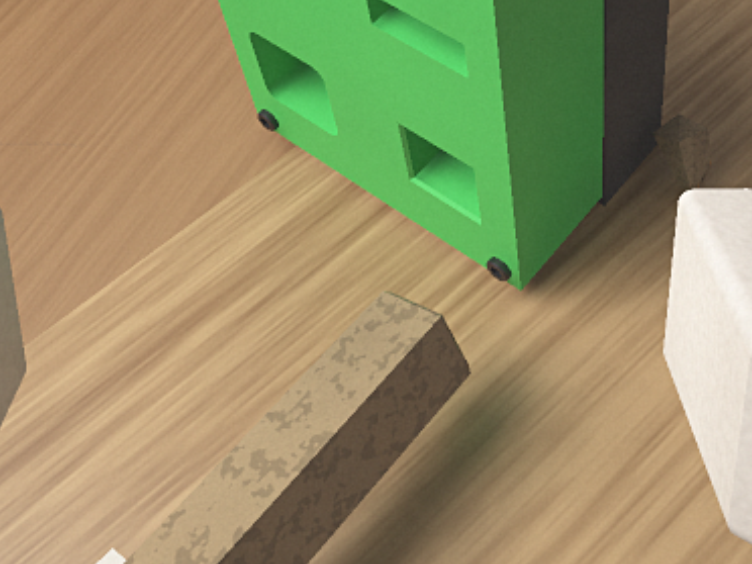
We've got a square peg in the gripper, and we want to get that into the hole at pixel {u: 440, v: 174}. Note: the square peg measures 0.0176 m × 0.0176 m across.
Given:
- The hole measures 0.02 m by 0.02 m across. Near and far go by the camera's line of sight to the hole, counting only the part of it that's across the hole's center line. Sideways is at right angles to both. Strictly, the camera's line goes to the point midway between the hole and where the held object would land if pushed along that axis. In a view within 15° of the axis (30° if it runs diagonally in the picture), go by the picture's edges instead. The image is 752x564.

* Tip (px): (430, 328)
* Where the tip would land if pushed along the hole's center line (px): (515, 231)
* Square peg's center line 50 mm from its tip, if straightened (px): (259, 520)
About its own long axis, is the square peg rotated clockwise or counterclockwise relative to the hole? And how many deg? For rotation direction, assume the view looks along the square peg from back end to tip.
Counterclockwise, 21°
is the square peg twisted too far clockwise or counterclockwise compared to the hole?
counterclockwise
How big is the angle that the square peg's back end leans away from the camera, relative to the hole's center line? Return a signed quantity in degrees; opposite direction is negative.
-1
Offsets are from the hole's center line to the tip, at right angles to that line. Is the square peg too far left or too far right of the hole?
right
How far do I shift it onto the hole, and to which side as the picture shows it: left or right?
20.9 mm to the left
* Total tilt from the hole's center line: 1°
